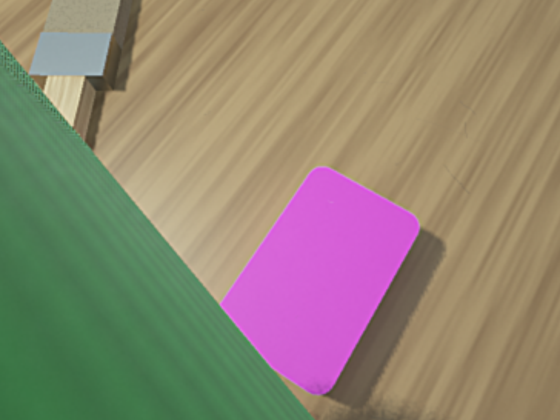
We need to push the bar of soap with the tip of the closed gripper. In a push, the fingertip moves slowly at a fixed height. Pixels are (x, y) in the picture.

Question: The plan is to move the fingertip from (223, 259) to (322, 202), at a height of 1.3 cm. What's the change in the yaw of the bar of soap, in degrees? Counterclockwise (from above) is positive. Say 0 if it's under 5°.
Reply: -16
